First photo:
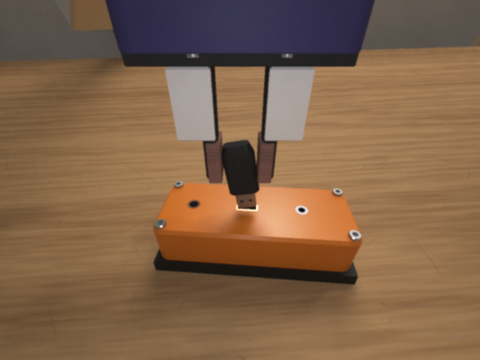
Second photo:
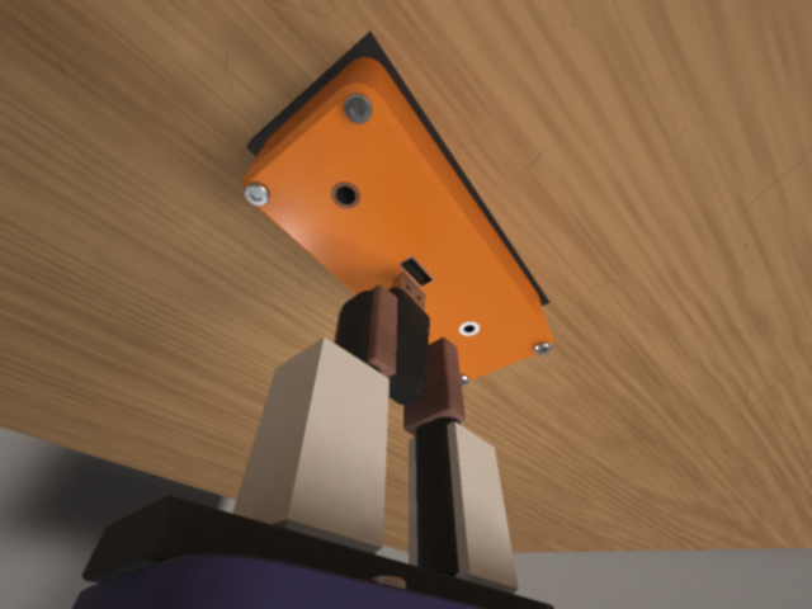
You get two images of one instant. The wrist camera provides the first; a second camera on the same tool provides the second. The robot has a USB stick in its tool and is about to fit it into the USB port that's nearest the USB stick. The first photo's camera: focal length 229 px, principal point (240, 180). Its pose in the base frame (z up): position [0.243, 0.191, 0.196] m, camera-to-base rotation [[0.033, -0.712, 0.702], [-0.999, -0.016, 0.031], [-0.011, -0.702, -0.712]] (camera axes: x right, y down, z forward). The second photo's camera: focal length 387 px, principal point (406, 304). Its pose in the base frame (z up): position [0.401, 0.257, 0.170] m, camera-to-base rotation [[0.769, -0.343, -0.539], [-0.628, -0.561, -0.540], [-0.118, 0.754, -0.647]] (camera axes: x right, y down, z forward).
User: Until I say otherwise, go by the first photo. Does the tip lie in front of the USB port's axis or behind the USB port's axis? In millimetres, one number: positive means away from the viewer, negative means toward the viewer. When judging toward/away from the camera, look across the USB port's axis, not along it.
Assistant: -3.1
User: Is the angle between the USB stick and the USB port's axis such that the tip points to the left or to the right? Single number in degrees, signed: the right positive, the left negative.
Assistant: 9
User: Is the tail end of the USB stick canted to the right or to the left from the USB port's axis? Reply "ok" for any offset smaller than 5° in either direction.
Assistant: left
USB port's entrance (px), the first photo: (247, 207)
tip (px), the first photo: (247, 205)
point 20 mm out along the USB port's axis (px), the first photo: (247, 183)
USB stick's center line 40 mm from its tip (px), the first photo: (237, 150)
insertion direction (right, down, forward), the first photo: [0.00, 0.80, 0.60]
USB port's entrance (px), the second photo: (416, 272)
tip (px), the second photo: (409, 286)
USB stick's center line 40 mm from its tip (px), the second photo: (395, 376)
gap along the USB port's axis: 4.8 mm
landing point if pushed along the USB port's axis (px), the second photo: (409, 276)
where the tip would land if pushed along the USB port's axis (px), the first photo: (247, 210)
